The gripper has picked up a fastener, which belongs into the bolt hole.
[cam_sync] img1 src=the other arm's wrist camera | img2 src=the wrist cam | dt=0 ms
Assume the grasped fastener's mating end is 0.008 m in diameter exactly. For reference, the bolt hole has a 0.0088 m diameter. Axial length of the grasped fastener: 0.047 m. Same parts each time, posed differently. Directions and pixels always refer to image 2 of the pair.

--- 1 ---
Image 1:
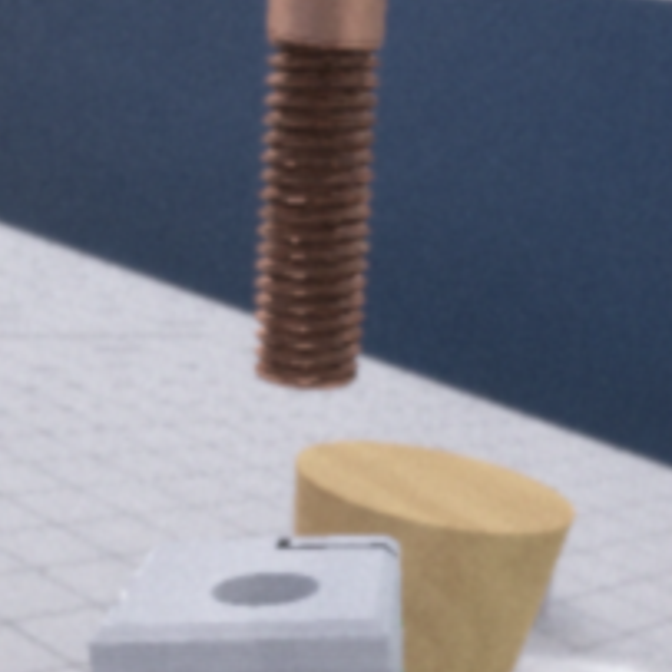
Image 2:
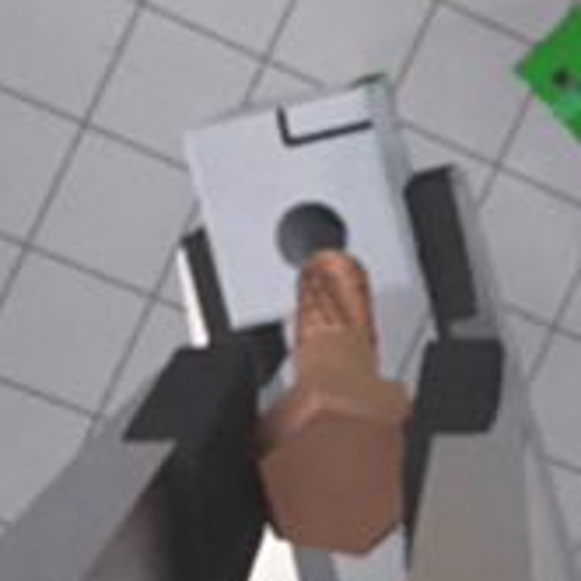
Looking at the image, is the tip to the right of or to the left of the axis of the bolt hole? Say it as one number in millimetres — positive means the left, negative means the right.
-5

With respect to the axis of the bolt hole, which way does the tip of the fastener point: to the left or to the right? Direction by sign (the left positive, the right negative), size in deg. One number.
8

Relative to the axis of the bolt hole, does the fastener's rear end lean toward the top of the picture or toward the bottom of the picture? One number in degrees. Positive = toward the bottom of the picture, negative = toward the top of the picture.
6

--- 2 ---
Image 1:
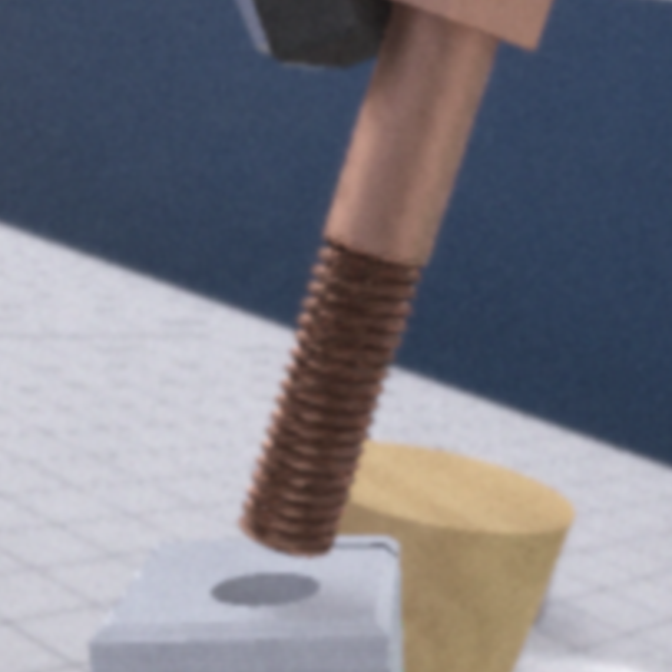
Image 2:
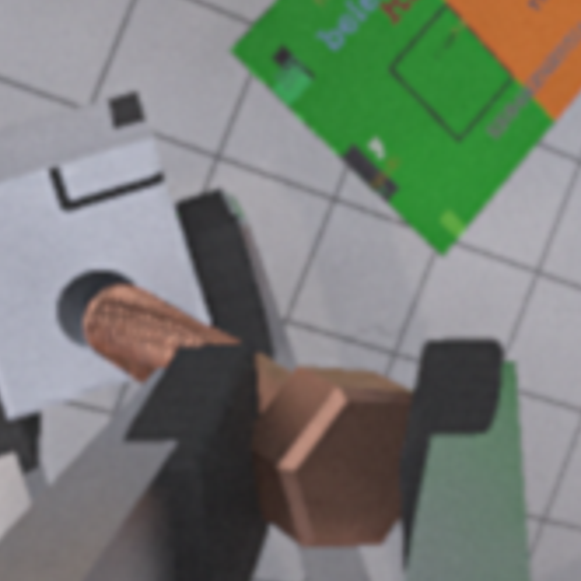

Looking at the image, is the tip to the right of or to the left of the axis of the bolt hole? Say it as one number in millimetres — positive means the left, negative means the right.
-2

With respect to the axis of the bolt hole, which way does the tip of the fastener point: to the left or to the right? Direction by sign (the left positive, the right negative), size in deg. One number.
20

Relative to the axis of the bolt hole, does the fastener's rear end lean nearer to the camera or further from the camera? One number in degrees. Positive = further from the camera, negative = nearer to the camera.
0

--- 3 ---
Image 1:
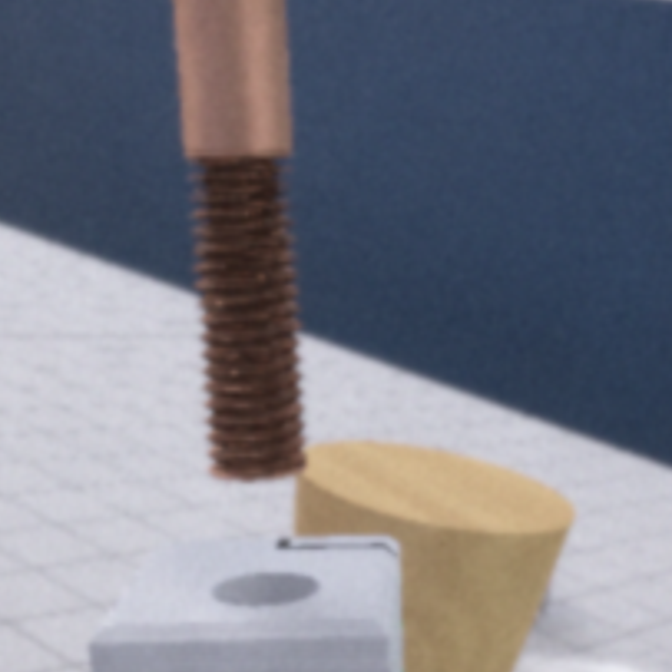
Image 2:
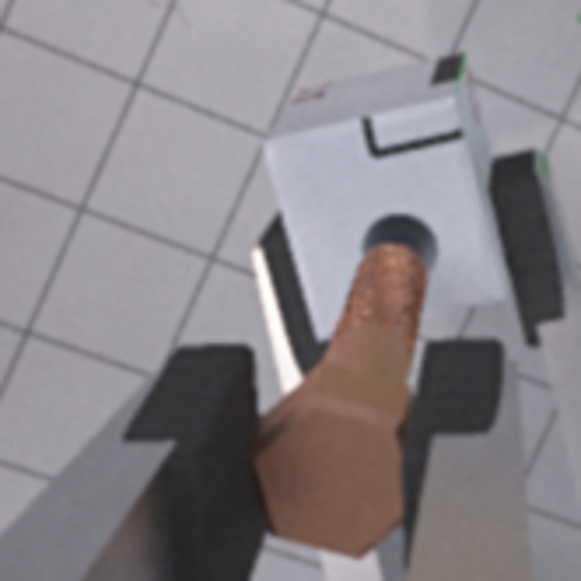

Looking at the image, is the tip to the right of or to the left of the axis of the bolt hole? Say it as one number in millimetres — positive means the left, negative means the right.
0

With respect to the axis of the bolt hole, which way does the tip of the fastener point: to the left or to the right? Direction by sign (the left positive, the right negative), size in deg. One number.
0

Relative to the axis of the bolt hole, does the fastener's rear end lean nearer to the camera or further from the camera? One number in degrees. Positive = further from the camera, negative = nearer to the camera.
0
